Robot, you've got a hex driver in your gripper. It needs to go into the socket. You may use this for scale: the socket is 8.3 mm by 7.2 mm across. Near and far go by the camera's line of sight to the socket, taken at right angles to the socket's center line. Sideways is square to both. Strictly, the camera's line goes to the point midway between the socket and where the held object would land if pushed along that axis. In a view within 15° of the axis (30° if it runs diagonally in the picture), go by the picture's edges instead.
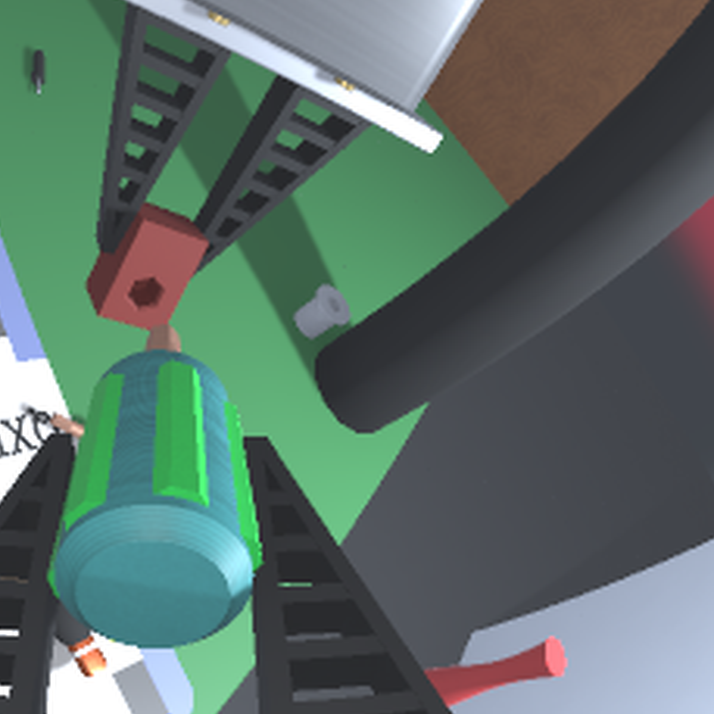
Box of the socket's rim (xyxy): [129, 279, 160, 308]
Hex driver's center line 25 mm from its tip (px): (160, 388)
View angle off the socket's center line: 32°
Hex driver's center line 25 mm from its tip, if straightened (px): (199, 405)
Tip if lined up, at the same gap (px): (165, 331)
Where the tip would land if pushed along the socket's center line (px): (142, 299)

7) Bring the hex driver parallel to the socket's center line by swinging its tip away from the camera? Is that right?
No

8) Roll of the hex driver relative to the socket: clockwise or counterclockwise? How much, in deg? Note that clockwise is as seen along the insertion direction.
Unclear from this view: somewhere between 16° clockwise and 12° counterclockwise. I'd look again from closer, or from another side.

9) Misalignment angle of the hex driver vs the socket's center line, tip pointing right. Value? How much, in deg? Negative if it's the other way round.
+11

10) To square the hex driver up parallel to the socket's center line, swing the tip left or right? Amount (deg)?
Left, 11°
